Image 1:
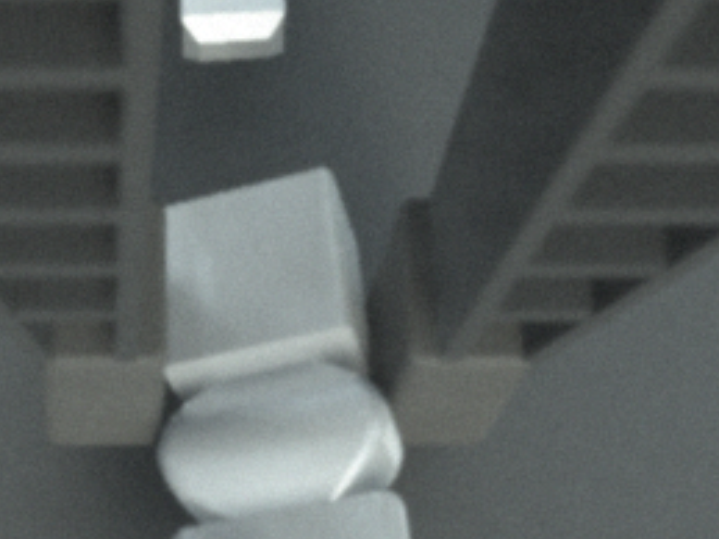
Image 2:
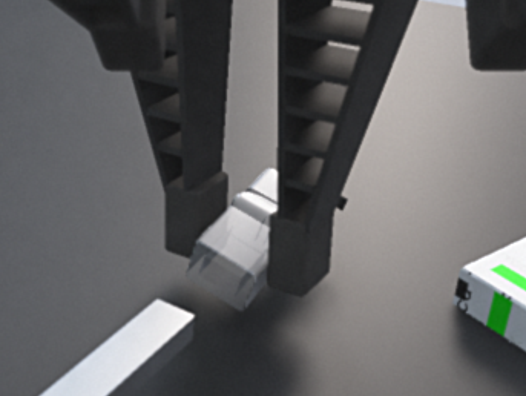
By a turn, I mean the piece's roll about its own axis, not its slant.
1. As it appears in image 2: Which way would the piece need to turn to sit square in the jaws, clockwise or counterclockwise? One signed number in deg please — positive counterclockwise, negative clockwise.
19

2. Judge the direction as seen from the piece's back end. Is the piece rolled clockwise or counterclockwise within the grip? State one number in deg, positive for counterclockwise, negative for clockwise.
19

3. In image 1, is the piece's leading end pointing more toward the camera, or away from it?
away
